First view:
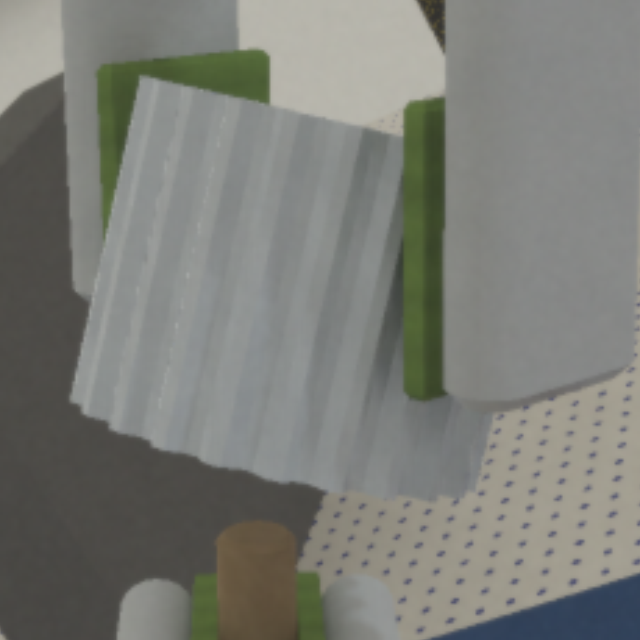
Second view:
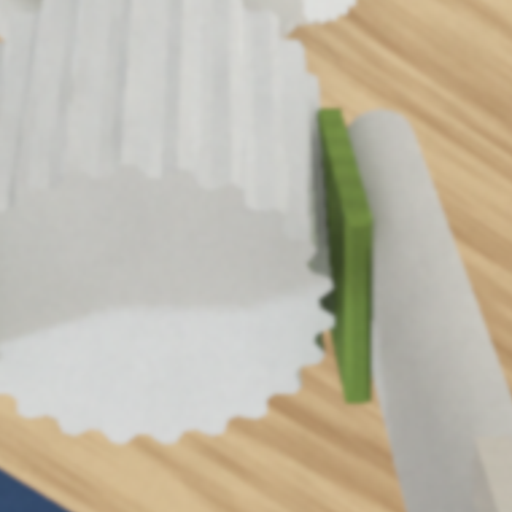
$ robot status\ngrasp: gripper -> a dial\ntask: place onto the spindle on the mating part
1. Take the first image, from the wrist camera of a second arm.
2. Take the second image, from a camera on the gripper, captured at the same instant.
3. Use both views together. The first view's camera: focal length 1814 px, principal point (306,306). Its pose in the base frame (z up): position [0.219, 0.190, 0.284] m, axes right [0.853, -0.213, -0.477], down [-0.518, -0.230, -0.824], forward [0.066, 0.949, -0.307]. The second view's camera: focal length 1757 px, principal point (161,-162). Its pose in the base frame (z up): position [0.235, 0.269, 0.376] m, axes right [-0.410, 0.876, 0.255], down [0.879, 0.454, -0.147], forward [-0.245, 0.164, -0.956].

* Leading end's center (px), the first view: (274,438)
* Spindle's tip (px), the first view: (255,532)
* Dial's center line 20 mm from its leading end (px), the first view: (343,135)
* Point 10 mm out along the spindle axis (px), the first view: (253,386)
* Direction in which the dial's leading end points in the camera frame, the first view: [-0.22, 0.97, 0.11]
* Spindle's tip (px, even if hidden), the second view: (161,65)
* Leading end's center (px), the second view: (147,108)
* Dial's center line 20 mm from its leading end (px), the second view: (136,303)
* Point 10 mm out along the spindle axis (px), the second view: (165,119)
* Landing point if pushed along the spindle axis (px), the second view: (145,72)
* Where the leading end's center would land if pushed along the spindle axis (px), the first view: (275,534)

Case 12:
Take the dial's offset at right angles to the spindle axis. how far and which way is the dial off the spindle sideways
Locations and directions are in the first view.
1.3 mm right

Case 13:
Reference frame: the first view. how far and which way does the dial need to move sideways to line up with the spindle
1.3 mm left

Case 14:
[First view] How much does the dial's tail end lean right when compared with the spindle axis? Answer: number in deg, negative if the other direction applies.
14

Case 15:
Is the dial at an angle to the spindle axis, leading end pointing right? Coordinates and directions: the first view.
No

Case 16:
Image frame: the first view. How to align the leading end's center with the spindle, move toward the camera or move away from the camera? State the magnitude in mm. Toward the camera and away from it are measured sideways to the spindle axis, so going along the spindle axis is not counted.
Away, 0.6 mm

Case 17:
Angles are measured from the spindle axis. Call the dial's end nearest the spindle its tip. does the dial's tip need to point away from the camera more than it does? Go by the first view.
yes
